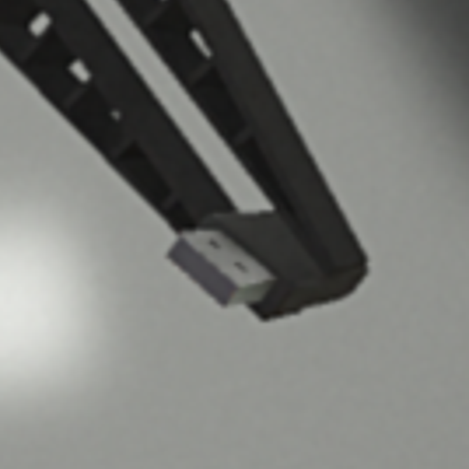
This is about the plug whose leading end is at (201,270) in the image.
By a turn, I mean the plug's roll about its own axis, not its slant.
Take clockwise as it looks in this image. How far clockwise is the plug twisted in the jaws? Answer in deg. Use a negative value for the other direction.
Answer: -14
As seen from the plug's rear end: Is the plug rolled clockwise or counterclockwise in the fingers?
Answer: Clockwise
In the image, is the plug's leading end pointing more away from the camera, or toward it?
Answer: Toward
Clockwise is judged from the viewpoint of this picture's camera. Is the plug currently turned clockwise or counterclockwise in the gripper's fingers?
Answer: Counterclockwise
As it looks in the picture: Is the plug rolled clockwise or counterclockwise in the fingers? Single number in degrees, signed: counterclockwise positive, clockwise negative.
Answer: 14
